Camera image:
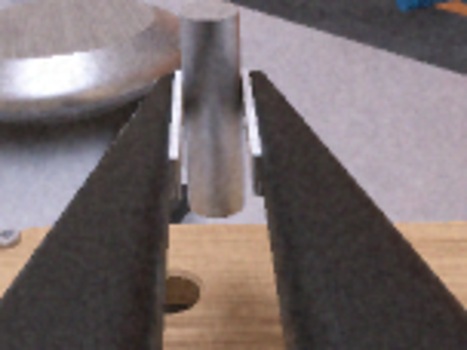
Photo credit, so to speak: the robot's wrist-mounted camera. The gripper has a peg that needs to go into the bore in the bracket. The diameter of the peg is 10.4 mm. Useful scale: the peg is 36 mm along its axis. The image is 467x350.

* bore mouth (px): (170, 290)
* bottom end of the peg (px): (217, 201)
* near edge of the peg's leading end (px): (219, 218)
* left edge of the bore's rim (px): (141, 293)
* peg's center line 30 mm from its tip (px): (210, 43)
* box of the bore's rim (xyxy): [141, 272, 199, 310]

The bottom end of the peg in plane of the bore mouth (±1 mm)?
no
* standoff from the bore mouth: 16.6 mm
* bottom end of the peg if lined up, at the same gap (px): (162, 207)
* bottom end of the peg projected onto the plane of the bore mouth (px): (224, 284)

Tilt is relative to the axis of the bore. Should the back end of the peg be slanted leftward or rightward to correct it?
It should be slanted leftward.

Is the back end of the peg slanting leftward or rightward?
It slants rightward.

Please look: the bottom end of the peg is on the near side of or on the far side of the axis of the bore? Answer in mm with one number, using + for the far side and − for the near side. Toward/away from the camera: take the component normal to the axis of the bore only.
0.1

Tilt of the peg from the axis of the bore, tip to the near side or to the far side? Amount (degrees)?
far side, 2°
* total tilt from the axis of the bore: 3°
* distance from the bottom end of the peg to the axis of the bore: 9.8 mm
